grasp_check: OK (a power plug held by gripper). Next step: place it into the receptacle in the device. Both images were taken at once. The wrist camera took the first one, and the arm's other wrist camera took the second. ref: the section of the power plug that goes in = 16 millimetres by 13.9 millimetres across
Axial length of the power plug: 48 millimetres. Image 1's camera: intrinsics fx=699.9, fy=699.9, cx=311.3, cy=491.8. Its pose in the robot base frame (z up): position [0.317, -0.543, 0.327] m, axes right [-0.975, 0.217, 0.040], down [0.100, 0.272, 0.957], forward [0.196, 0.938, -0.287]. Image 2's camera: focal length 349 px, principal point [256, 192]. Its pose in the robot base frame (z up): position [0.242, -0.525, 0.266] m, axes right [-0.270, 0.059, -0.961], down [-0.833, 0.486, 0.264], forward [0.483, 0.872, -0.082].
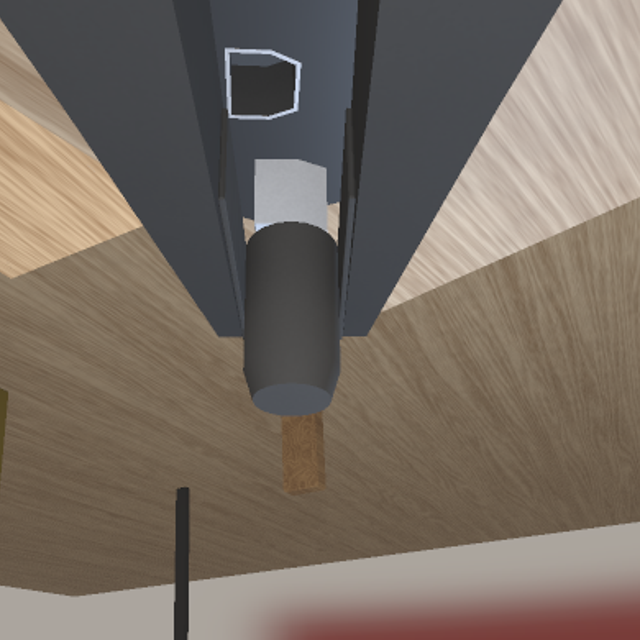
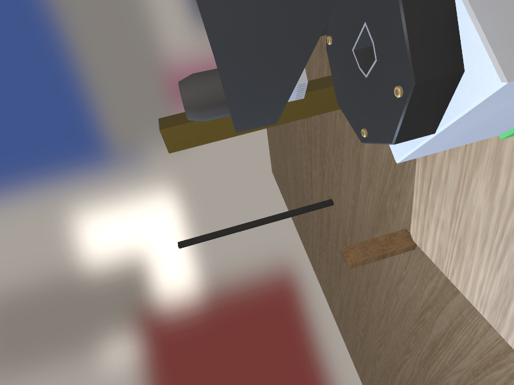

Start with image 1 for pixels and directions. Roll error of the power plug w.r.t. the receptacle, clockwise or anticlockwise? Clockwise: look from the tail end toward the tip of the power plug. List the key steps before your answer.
Across its tip, its midline runs from [257, 187] to [325, 187]
Matched to the receptacle, that would run from [257, 185] to [325, 188]
So it's rolled about 4° anticlockwise
=> anticlockwise
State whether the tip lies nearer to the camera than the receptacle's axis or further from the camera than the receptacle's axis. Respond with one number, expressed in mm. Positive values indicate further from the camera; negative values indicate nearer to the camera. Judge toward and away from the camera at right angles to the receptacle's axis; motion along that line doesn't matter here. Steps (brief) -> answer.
Image 1: tip at [291, 187], receptacle at [262, 86]
Image 2: tip at [301, 75], receptacle at [364, 53]
Let g be the gap along the axis, d the offset away from image 1's camera, and s the offset to the right in image 1
s ≈ 5.5 mm
In image 1 it looks 17.9 mm out along the axis: 0.68 g + 0.73 d - 0.02 s = 17.9
In image 2 it looks 24.7 mm out along the axis: 0.9 g + 0.36 d - 0.23 s = 24.7
Solving: g = 30.3 mm, d = -3.5 mm
=> -3.5
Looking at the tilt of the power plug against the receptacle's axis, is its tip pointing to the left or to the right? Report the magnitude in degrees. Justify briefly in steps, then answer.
Tip at [291, 187]
30 mm back along its center line: [291, 316]
If it were straight, that would be at [296, 316]
The difference has a component of 4.8 px to the left
At about 5.18 px/mm, that's 4.8 / 5.18 = 0.9 mm
Its tail end leans asin(0.9 / 30) = 2° that way, so its tip points to the right
=> right, 2 degrees
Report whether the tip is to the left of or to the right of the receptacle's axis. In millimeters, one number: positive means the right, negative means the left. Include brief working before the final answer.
Tip at [291, 187], receptacle at [262, 86]
Gap along the axis ≈ 30.2 mm
Pushed straight in, it lands at [287, 71]
Its miss has a component of 24.8 px to the right
Scale that way ≈ 4.55 px/mm
Offset = 24.8 / 4.55 = 5.5 mm
=> 5.5
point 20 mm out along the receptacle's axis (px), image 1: [264, 160]
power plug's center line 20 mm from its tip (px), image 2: [252, 86]
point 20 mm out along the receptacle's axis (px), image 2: [319, 64]
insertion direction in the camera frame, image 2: [0.96, -0.26, 0.08]
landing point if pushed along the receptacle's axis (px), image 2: [372, 58]
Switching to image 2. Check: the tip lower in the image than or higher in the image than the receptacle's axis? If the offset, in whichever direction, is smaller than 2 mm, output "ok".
lower
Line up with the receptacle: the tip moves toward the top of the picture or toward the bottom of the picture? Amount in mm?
up, 2.7 mm
